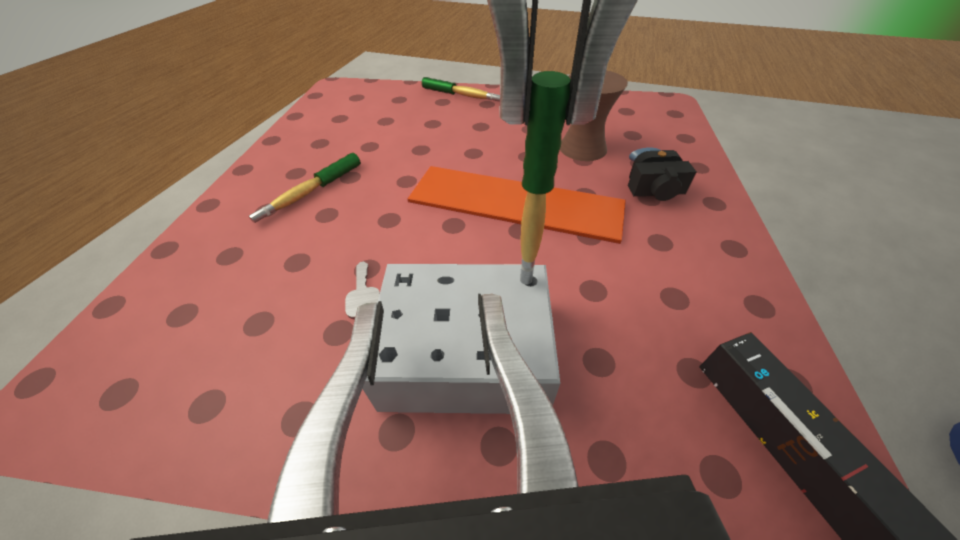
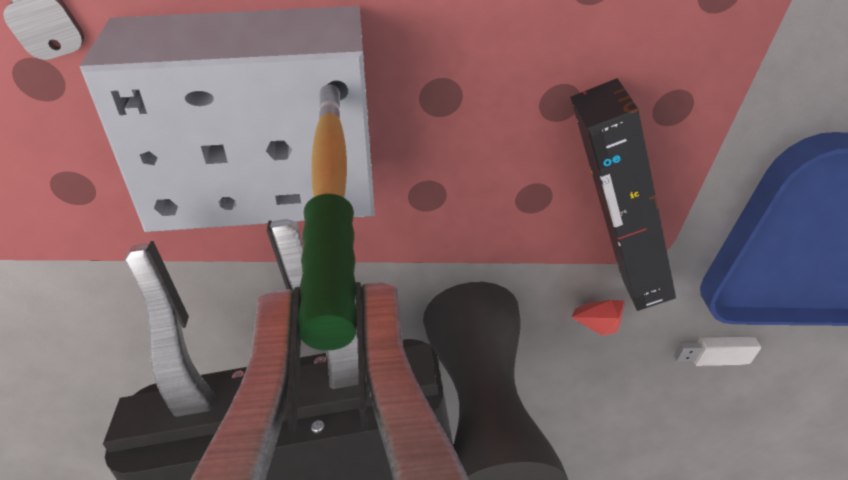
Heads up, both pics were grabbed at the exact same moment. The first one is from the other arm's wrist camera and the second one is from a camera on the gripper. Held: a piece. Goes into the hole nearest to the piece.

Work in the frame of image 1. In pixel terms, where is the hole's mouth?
(530, 280)
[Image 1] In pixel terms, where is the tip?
(525, 279)
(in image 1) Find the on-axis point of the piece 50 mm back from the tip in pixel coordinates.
(535, 202)
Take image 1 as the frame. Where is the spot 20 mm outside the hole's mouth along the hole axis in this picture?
(533, 253)
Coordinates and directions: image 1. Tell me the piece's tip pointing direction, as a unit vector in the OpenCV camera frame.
[0.01, 0.64, 0.77]
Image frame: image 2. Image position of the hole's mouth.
(336, 90)
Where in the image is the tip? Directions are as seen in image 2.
(329, 92)
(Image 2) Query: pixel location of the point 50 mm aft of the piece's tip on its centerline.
(329, 191)
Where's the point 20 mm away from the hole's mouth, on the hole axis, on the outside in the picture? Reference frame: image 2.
(336, 124)
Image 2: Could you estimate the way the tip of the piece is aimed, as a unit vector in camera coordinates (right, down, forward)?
[-0.10, -0.68, 0.73]
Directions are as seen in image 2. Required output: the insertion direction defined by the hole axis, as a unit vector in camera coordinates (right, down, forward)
[-0.10, -0.67, 0.74]
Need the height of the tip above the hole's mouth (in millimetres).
0.9 mm
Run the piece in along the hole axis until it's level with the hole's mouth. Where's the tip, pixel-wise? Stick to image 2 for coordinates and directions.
(329, 91)
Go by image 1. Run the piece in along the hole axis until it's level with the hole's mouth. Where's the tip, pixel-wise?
(525, 280)
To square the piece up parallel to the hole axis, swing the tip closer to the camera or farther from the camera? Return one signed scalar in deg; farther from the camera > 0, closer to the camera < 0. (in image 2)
1
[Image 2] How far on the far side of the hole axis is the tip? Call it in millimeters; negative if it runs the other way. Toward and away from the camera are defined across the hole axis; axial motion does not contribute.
0.3
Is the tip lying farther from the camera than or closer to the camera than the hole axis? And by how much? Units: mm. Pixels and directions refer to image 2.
Farther, 0.3 mm
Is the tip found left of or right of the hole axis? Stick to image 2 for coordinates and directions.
Left
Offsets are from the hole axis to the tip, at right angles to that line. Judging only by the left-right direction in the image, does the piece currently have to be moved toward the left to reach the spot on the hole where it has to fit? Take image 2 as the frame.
No
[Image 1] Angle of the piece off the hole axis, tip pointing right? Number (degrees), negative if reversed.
0
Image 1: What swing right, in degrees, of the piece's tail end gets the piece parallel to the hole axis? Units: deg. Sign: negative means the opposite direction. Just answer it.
0
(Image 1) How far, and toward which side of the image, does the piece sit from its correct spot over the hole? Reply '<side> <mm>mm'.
left 2.2mm
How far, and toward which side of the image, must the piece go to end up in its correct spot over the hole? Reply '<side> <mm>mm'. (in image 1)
right 2.2mm
